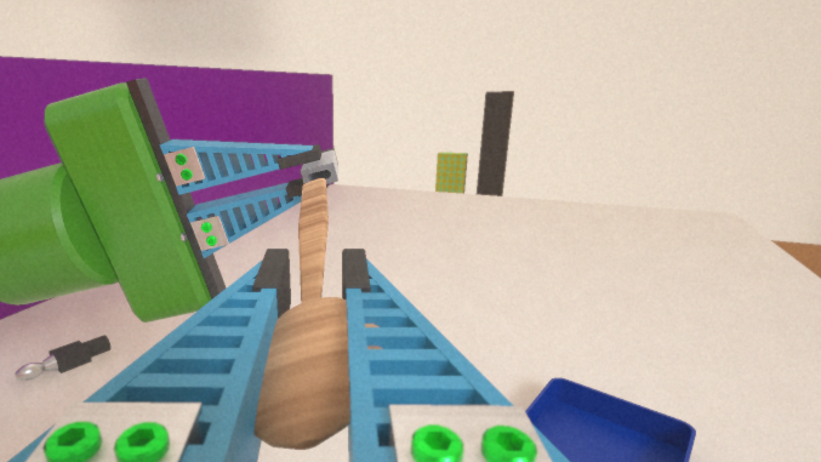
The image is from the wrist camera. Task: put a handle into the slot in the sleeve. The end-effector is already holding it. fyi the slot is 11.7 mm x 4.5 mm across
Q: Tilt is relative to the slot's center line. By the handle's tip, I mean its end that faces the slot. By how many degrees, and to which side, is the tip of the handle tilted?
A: 2° to the left
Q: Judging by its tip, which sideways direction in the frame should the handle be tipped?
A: Right
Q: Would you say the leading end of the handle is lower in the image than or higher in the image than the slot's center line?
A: Higher
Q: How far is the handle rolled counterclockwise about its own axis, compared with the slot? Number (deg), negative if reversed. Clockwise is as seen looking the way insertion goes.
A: 4
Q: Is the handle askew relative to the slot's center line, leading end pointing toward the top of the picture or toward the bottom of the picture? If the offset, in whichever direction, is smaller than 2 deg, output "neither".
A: neither
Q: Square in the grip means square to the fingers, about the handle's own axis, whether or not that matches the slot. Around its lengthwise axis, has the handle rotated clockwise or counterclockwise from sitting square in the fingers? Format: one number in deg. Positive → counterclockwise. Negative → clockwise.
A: 18
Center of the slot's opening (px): [319, 176]
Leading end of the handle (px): [314, 182]
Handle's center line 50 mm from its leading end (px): [313, 220]
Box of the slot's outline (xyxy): [307, 169, 331, 182]
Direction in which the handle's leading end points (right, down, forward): [-0.02, -0.41, 0.91]
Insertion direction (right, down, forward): [0.02, -0.39, 0.92]
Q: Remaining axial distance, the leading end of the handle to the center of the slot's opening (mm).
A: Hard to tell when looking along the axis: about 7 to 32 mm. A look from the side would settle it.
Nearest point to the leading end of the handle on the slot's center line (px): [316, 190]
